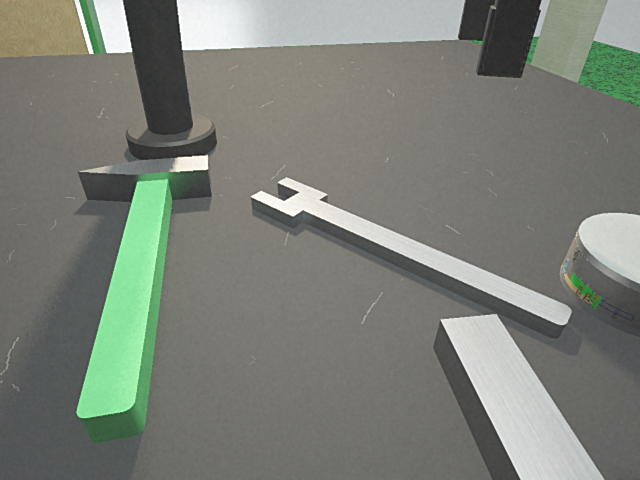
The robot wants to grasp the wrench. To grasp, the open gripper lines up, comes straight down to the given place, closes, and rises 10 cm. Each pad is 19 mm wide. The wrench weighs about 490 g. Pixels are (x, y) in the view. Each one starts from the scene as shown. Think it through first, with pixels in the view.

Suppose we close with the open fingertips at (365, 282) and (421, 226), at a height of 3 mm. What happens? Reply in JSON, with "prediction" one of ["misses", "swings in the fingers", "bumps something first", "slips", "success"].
Way in: clear.
The fingers overlap it by 9 mm from their tips.
Width at the pads: 19 mm
Once gripped, the pads press on it head-on.
Weight: about 490 g
Center of mass: (376, 240), 16 mm horizontally from the middle of where it's gripped
The pads can hold that.
Answer: {"prediction": "success"}

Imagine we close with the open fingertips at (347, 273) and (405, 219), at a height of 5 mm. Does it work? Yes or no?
Way in: clear.
The fingers overlap it by 7 mm from their tips.
Width at the pads: 19 mm
Once gripped, the pads press on it head-on.
Weight: about 490 g
Center of mass: (376, 240), 3 mm horizontally from the middle of where it's gripped
The pads can hold that.
Answer: Yes

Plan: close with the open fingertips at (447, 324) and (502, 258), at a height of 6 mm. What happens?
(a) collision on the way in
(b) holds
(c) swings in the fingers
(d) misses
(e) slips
Way in: a finger hits the steel bar at (464, 320).
Answer: a

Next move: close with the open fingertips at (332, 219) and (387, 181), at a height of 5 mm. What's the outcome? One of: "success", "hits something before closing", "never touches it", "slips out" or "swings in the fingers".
Way in: a finger hits the wrench at (343, 217).
Answer: hits something before closing

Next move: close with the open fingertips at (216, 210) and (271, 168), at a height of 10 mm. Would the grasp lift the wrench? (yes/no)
Way in: clear.
Between the pads: nothing. They close 4 mm to the side of it.
Answer: no

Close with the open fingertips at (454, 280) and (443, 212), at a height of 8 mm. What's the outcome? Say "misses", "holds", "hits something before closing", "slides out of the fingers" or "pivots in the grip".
Way in: a finger hits the wrench at (472, 279).
Answer: hits something before closing

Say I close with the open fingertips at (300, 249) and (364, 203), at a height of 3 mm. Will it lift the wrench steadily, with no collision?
Way in: clear.
The fingers overlap it by 9 mm from their tips.
Width at the pads: 19 mm
Once gripped, the pads press on it head-on.
Weight: about 490 g
Center of mass: (376, 240), 39 mm horizontally from the middle of where it's gripped
The pads can hold that.
Answer: Yes.

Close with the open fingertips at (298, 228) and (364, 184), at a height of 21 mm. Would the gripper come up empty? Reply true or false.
Way in: clear.
Between the pads: nothing. They close 10 mm short of it.
Answer: true
